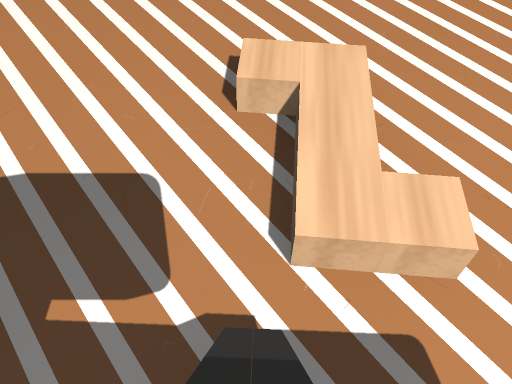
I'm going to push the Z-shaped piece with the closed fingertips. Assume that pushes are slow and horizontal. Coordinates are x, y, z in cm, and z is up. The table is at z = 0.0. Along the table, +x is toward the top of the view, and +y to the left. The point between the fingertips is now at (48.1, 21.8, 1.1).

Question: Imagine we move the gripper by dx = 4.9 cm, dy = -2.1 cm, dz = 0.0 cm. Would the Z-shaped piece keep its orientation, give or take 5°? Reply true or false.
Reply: true

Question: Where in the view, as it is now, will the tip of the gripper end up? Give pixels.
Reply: (322, 186)
